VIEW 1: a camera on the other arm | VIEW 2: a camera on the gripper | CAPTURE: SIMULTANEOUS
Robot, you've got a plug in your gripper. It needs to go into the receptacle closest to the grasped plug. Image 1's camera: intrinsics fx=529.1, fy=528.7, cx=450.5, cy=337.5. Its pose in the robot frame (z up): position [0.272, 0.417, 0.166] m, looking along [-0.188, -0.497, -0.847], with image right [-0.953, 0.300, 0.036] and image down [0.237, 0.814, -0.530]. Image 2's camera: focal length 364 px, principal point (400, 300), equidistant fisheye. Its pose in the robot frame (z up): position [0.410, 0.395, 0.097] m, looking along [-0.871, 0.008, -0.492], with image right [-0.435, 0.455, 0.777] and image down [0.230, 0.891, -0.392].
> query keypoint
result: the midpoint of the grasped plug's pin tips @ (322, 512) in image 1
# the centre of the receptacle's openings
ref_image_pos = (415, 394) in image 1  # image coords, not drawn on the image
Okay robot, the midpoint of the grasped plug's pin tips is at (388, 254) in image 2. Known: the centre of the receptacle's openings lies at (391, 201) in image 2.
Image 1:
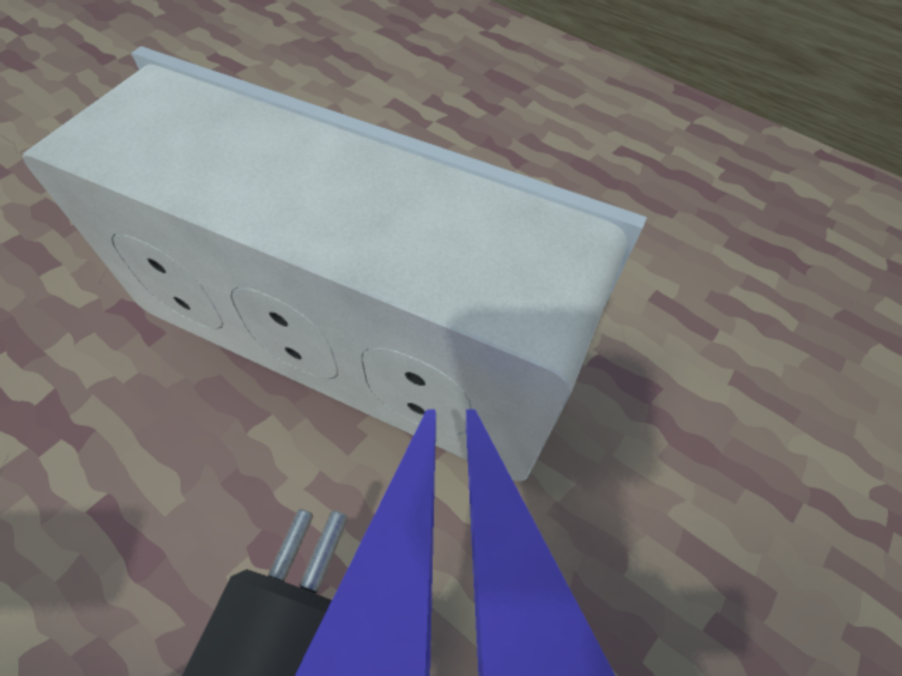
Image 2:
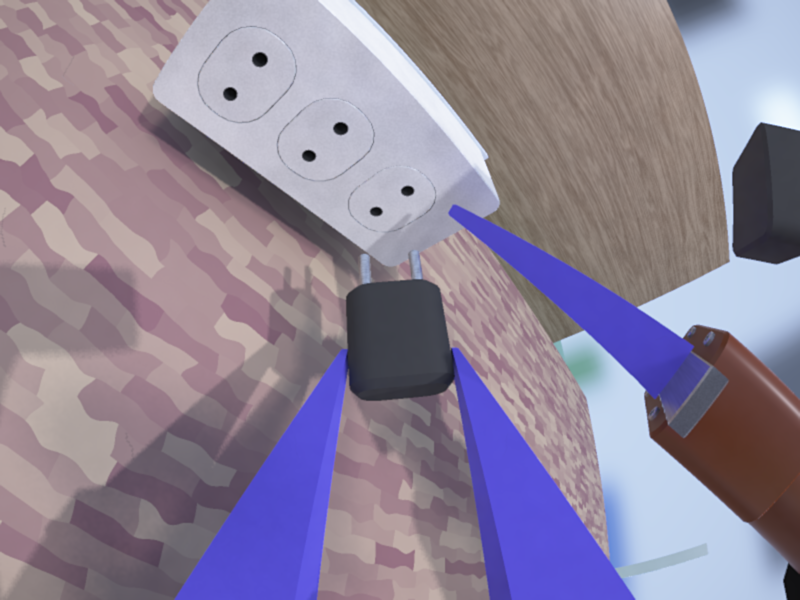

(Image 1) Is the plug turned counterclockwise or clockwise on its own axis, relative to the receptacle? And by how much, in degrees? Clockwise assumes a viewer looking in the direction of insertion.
Clockwise, 39°
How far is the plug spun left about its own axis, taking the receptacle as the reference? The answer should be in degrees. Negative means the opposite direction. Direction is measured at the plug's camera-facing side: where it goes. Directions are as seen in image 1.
-39
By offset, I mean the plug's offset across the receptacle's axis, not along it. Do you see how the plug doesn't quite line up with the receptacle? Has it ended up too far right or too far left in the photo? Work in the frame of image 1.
It's ended up too far left.
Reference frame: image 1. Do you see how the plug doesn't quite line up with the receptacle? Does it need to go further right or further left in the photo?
It needs to go further right.
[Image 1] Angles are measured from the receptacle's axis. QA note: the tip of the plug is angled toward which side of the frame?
Left
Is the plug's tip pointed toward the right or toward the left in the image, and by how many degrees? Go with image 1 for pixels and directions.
Toward the left, 7°
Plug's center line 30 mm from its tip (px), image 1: (262, 648)
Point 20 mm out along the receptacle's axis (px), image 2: (392, 230)
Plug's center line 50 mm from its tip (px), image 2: (402, 382)
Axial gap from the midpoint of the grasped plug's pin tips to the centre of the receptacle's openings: 39.0 mm
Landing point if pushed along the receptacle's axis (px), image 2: (387, 192)
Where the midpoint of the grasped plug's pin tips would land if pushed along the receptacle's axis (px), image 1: (397, 383)
